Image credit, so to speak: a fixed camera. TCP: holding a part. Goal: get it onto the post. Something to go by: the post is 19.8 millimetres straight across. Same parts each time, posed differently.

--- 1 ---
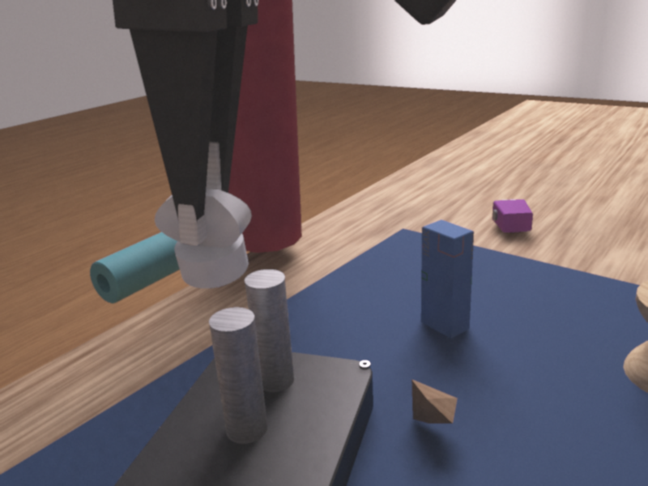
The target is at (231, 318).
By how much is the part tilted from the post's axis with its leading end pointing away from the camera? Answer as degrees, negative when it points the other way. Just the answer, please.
8

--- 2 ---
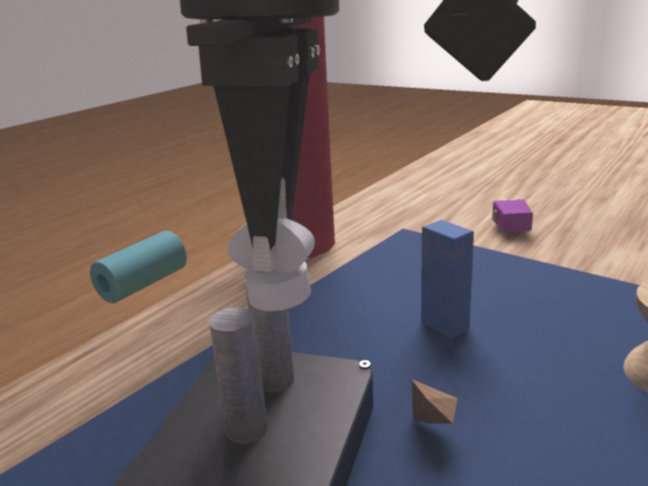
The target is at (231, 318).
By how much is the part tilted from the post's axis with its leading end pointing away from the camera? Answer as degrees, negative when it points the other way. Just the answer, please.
-2
